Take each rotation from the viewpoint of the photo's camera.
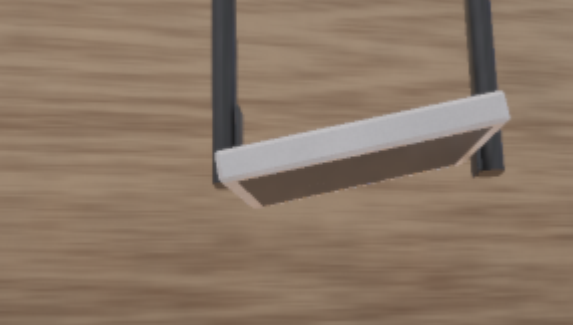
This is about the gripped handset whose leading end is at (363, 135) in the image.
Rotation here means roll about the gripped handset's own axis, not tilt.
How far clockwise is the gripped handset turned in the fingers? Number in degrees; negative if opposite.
-9
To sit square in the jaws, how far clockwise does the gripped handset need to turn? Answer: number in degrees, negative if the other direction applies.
9
